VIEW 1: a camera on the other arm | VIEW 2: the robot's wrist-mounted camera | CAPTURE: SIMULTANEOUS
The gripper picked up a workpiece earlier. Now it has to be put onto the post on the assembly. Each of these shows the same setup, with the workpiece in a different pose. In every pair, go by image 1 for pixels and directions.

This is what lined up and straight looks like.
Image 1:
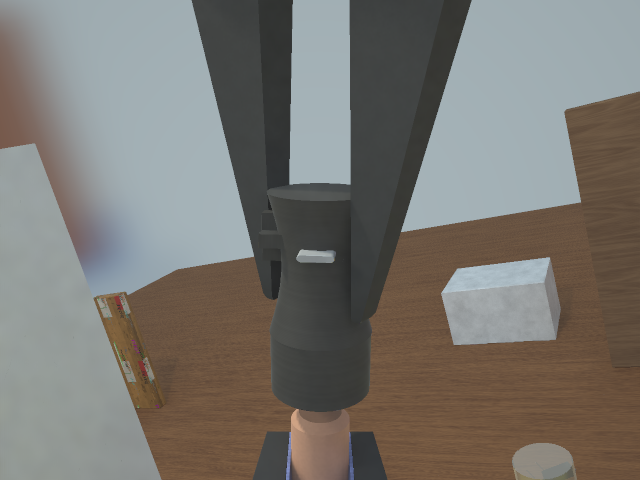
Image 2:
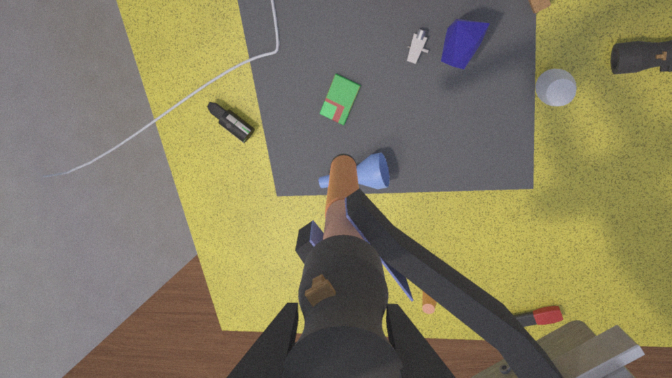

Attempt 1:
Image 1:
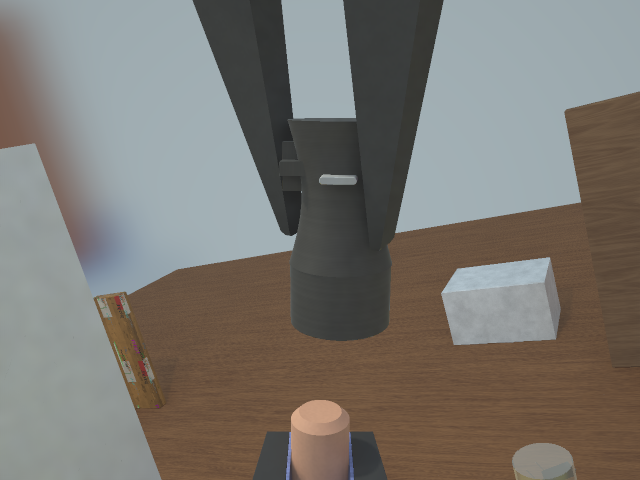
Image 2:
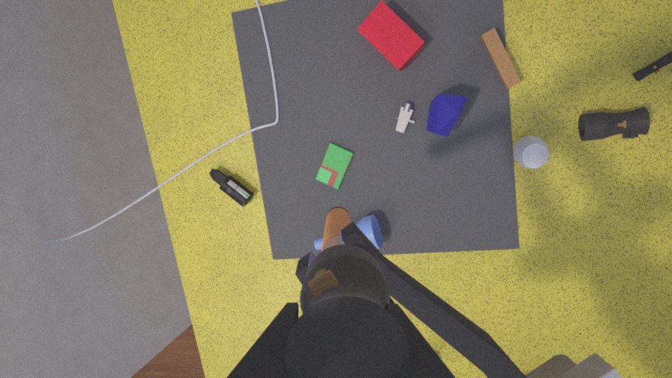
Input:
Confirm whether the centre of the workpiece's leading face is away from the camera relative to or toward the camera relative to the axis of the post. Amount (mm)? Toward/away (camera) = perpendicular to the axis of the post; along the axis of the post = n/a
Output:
Away, 4 mm
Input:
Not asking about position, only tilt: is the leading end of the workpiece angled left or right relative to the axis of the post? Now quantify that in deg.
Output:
0°
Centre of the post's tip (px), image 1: (320, 411)
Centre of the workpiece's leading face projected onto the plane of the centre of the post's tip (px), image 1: (338, 403)
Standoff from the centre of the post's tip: 23 mm

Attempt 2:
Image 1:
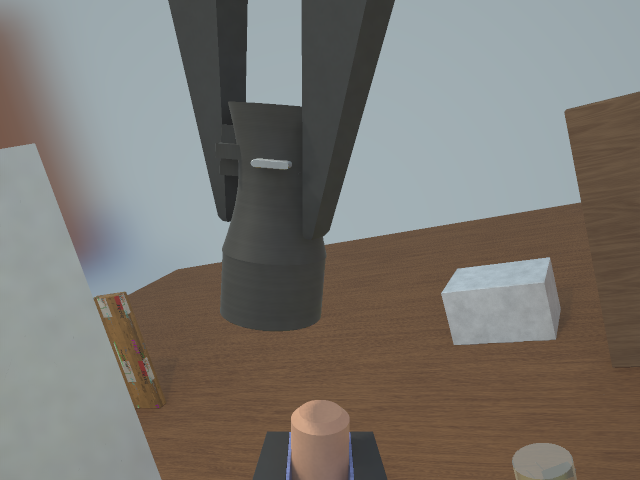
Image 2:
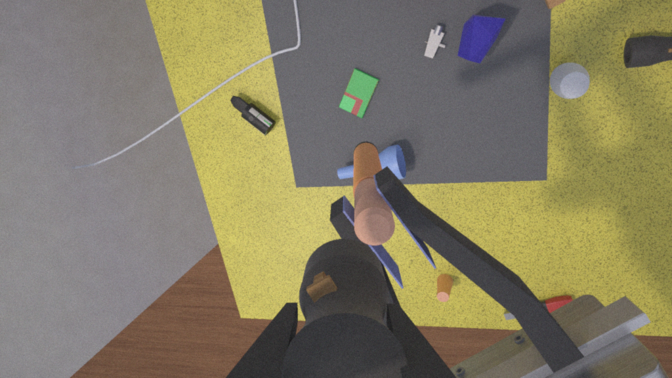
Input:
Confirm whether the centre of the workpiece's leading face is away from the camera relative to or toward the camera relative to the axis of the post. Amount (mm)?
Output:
Away, 2 mm
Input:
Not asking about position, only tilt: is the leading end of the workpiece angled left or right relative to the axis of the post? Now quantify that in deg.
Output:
Left, 4°
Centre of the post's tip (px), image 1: (320, 411)
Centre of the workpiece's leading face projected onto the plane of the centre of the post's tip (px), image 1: (272, 408)
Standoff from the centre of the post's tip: 26 mm

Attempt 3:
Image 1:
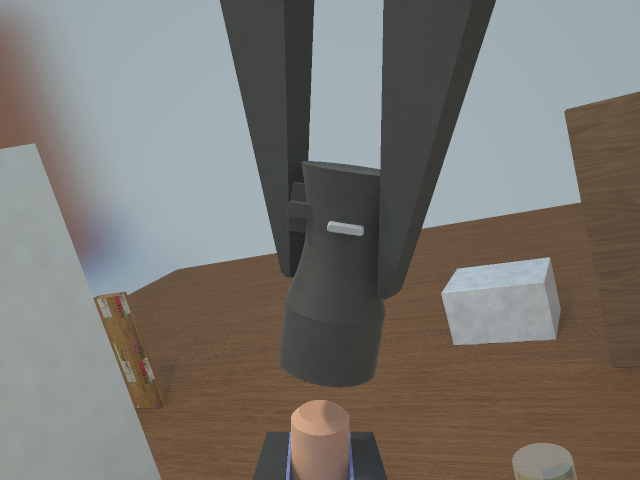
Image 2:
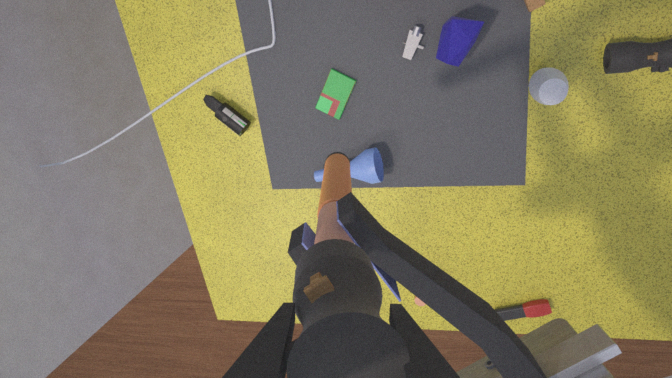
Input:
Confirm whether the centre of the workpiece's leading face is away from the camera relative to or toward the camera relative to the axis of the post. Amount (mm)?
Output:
Away, 1 mm
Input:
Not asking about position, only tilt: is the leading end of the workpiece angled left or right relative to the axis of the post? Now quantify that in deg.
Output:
Left, 7°
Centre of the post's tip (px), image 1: (320, 411)
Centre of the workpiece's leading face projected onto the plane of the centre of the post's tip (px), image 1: (326, 408)
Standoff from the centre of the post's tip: 12 mm
